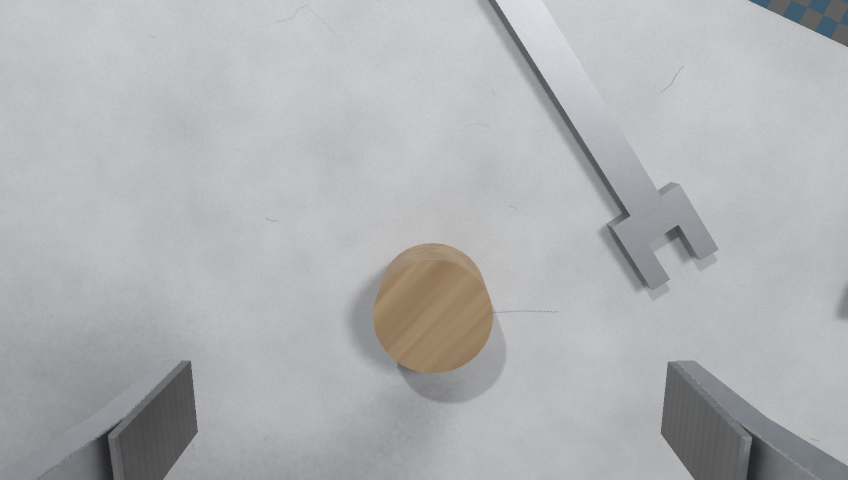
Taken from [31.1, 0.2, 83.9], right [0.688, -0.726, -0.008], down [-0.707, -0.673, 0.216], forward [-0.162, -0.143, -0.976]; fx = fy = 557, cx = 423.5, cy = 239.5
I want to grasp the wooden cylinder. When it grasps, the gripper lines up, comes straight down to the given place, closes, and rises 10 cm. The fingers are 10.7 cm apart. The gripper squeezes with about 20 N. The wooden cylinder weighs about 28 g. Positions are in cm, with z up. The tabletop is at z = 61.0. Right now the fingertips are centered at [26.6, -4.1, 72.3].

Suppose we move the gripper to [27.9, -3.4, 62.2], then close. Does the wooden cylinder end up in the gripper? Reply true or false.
false
